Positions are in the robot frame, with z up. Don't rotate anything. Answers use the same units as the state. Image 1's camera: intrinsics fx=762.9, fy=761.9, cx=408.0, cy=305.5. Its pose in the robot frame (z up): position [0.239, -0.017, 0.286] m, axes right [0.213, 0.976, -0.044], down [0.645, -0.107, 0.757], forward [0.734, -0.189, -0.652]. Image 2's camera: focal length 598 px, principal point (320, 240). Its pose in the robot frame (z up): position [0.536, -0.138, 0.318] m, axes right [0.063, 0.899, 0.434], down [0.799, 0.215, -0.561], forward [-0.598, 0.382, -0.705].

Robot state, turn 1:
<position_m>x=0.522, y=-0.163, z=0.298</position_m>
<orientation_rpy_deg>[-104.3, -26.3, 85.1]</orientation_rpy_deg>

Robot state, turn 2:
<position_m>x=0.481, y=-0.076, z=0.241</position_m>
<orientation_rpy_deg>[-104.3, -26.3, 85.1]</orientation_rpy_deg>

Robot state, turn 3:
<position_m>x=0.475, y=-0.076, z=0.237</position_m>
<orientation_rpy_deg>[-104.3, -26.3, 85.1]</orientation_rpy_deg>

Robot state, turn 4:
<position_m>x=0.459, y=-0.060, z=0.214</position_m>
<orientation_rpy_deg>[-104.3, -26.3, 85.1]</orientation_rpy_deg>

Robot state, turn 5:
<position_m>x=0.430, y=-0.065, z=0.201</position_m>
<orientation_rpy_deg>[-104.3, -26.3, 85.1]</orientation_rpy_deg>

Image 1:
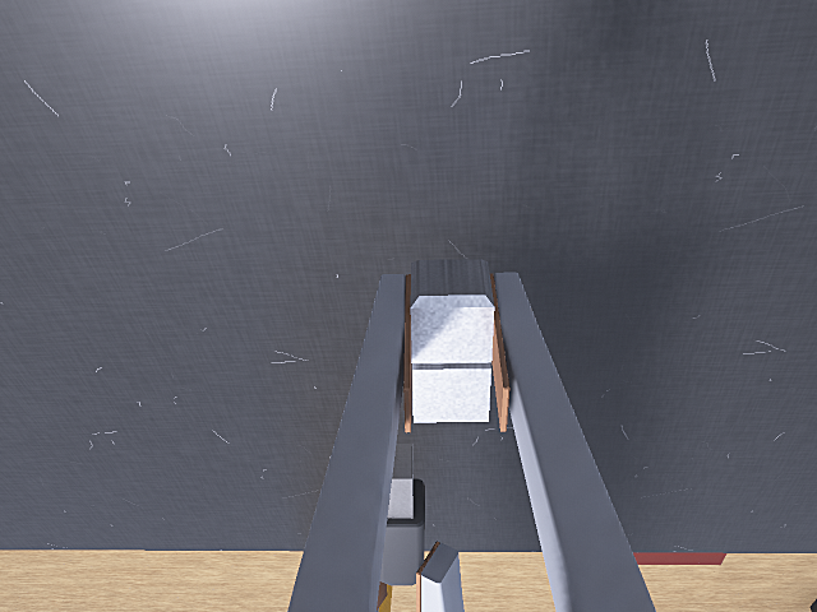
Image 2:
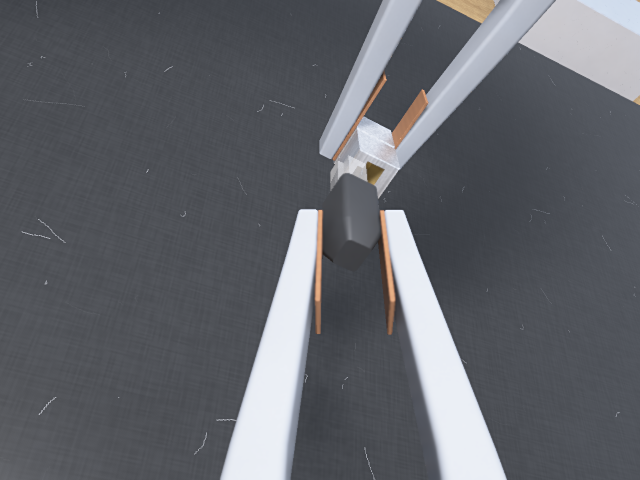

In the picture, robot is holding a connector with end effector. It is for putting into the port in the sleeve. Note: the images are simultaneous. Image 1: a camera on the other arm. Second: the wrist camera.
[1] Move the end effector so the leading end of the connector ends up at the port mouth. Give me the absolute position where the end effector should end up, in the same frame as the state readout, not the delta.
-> x=0.419, y=-0.051, z=0.191
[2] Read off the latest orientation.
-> [-104.3, -26.3, 85.1]
